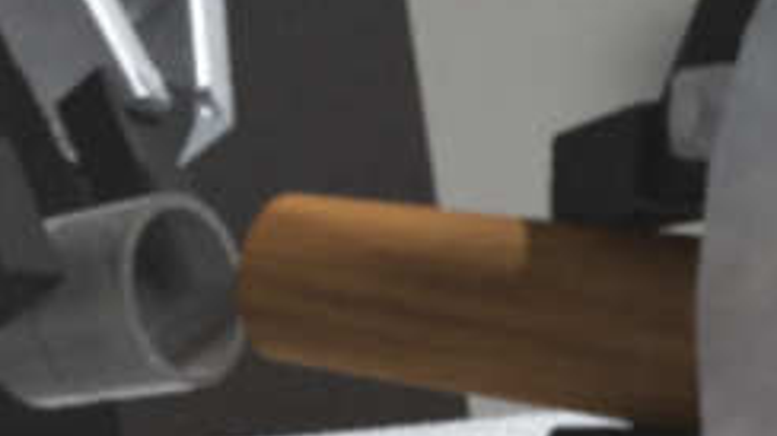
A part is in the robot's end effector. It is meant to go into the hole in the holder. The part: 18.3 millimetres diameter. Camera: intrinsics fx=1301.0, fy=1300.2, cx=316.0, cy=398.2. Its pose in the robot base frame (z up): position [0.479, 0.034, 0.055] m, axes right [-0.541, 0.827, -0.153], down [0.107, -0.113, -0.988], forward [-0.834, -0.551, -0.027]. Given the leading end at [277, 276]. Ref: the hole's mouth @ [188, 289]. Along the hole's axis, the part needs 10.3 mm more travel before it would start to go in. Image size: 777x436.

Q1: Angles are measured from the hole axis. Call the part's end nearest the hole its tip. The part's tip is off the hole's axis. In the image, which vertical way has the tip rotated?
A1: Up
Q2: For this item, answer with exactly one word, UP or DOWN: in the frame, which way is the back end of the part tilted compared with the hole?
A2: DOWN
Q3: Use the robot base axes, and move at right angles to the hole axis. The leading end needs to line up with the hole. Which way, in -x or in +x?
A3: +x
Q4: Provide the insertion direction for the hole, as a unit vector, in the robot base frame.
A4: [0.00, -1.00, 0.02]
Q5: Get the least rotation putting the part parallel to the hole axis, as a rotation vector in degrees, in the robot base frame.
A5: [15, 0, 0]
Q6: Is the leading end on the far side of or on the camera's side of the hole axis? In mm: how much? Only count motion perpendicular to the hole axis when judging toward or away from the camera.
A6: far side, 2.9 mm
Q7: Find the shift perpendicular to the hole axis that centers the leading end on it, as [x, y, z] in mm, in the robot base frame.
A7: [3.0, 0.0, 0.0]
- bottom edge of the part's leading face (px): [275, 345]
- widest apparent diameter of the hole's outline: 169 px
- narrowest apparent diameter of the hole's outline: 104 px
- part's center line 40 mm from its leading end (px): [624, 325]
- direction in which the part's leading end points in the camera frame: [-0.83, -0.16, 0.53]
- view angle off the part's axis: 56°
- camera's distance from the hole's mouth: 14.8 cm
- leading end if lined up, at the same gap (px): [262, 276]
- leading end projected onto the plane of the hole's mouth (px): [204, 289]
